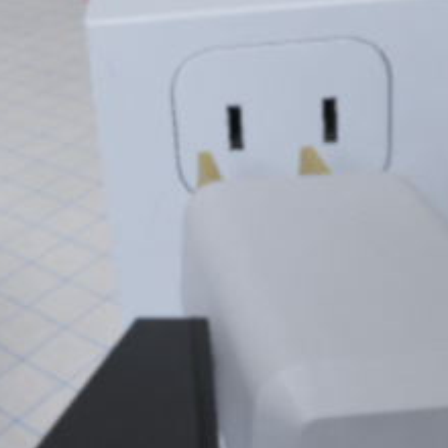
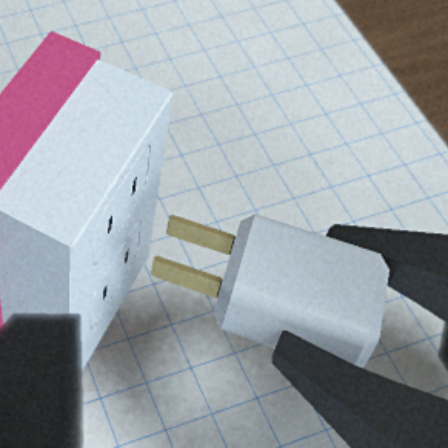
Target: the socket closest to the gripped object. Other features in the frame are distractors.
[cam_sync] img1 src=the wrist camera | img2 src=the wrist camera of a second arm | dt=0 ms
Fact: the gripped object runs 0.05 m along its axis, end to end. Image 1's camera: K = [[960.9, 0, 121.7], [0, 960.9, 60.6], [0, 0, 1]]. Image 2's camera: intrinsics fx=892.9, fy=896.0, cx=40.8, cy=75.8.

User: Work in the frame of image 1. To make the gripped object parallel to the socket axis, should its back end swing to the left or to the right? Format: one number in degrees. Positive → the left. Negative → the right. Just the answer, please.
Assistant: 8.8

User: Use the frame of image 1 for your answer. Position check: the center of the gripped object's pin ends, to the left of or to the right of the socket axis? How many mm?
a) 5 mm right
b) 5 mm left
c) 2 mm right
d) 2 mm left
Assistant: b

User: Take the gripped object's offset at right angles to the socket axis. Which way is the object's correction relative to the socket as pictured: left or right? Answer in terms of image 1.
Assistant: Right

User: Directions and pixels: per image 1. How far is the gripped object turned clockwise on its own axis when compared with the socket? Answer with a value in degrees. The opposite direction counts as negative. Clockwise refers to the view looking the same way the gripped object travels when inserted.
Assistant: 5.9

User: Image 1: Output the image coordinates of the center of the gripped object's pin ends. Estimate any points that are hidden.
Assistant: [253, 170]

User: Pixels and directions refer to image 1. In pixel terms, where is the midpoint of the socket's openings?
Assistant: [282, 124]

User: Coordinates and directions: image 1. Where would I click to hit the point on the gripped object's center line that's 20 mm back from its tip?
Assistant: [302, 258]

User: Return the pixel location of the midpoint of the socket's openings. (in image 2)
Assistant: [122, 205]

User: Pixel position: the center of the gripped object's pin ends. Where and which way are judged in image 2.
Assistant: [160, 244]

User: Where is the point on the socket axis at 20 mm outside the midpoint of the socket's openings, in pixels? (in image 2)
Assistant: [197, 241]

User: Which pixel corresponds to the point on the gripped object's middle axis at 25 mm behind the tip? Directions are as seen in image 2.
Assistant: [264, 279]

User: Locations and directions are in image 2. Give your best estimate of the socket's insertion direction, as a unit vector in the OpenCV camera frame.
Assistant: [-0.86, -0.38, 0.35]

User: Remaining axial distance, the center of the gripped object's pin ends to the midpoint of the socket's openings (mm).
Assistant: 13 mm

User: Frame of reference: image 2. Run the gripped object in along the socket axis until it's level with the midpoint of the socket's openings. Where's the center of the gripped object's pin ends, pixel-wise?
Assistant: [112, 220]

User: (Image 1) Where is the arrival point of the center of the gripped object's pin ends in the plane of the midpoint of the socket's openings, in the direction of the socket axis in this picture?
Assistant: [244, 126]

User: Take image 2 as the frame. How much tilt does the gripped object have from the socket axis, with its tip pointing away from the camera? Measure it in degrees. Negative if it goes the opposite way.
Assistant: -4.5

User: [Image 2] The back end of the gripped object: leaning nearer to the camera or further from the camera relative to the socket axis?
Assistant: Further
